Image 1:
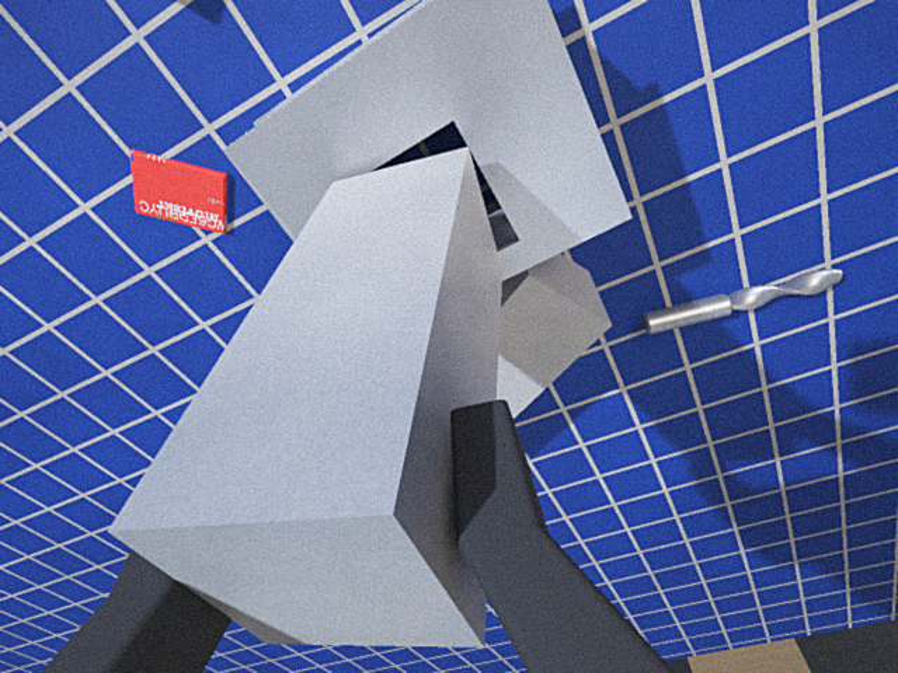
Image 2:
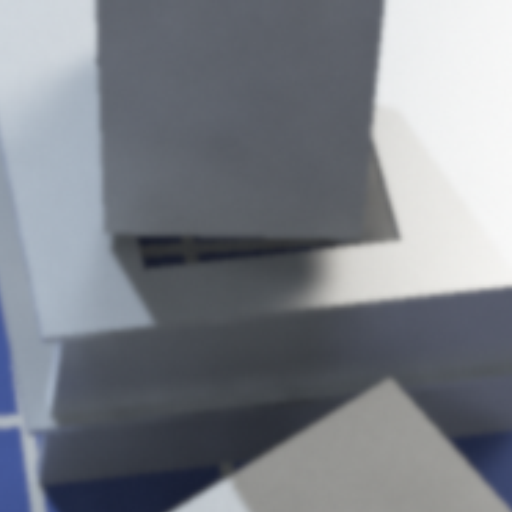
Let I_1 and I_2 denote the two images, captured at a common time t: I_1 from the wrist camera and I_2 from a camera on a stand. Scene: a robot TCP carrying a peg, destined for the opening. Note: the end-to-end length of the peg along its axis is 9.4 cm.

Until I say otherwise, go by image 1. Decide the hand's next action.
Swing the peg's tail end 5.7° to the right and 4.5° nearer to the camera, pivoting on its tip. Twist it 13.8° anticlockwise, as seen from its tail end. Move the peg 1.7 mm to the right and 1.0 mm nearer to the camera. Then slide it straight in.
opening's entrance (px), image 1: (428, 218)
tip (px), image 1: (421, 228)
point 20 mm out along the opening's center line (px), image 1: (426, 254)
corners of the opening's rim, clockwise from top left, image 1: (331, 195), (453, 120), (520, 240), (409, 297)
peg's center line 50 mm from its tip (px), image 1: (383, 358)
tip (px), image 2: (236, 130)
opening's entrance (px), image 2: (246, 148)
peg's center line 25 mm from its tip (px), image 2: (240, 19)
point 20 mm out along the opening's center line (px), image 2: (267, 59)
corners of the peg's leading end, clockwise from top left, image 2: (117, 26), (366, 29), (361, 239), (103, 233)
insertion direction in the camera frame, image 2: [-0.02, 0.45, 0.89]
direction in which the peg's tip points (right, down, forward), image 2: [0.11, 0.43, 0.90]
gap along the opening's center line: 4.2 mm
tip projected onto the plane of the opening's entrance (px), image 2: (232, 148)
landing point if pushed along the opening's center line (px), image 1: (422, 221)
